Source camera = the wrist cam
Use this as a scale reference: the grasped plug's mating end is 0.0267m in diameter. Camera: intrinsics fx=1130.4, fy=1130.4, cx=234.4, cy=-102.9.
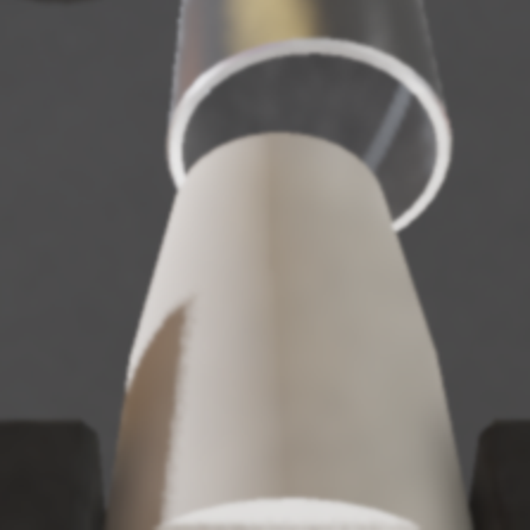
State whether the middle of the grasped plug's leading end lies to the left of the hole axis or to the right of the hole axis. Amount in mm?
Left, 3 mm

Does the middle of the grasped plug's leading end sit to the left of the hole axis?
Yes

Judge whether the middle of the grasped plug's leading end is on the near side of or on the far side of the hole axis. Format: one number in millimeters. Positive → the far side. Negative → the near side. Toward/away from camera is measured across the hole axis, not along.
2

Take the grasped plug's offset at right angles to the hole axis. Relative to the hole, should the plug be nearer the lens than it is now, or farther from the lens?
Nearer

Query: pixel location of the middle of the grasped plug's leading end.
(279, 213)

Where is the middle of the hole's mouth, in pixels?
(308, 155)

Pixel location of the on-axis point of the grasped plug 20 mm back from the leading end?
(283, 383)

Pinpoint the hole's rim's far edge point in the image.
(311, 248)

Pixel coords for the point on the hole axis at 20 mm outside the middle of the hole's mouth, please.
(317, 310)

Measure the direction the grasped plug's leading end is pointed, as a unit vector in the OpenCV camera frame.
[0.02, -0.49, 0.87]

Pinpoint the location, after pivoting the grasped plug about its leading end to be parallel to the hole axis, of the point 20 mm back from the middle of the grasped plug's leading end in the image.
(283, 383)

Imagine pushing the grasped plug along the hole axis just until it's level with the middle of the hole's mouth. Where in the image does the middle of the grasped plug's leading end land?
(278, 174)
